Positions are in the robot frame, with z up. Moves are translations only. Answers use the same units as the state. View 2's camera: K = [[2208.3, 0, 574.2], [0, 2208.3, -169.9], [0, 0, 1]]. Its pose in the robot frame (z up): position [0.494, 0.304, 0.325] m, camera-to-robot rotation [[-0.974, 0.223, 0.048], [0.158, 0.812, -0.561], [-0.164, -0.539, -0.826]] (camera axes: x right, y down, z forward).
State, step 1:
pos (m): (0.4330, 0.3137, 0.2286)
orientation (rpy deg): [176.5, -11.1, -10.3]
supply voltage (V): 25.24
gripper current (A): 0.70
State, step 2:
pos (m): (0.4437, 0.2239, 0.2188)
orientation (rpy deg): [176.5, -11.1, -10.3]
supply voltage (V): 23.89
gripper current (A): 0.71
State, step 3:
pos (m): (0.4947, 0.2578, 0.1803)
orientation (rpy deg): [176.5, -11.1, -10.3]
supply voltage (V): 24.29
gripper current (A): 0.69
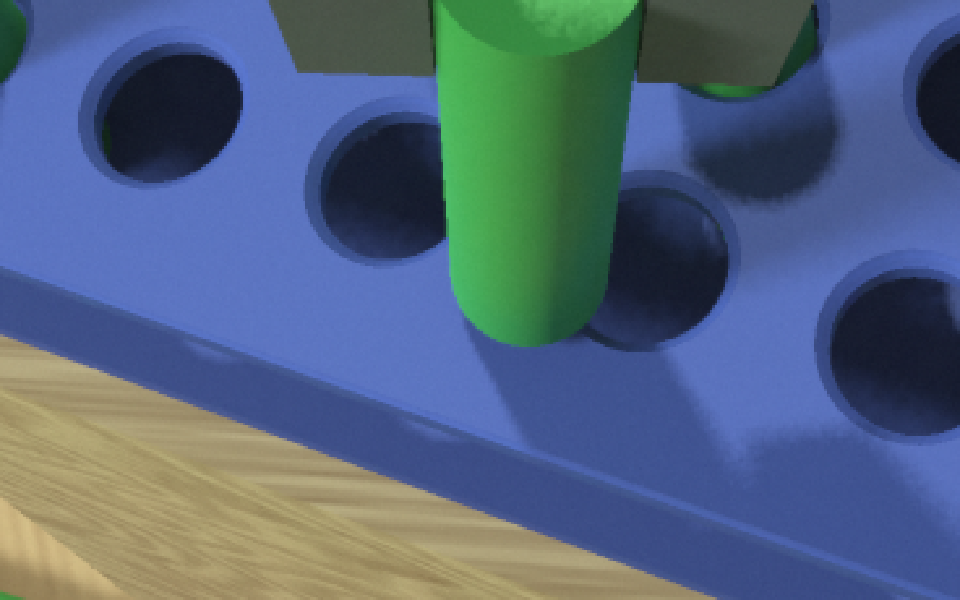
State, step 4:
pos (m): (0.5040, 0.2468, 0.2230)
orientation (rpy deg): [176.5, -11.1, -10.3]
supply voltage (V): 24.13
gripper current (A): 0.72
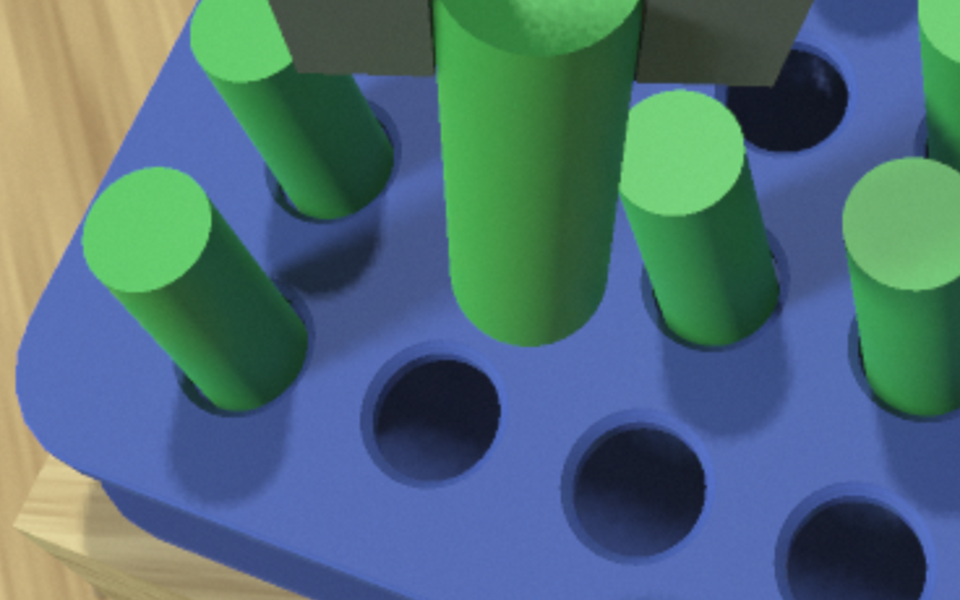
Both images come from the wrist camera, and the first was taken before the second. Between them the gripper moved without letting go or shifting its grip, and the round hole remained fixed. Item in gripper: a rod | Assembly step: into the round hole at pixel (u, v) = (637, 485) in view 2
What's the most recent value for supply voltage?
24.13 V

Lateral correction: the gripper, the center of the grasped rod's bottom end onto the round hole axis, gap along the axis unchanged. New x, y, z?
(0.5034, 0.2481, 0.2230)
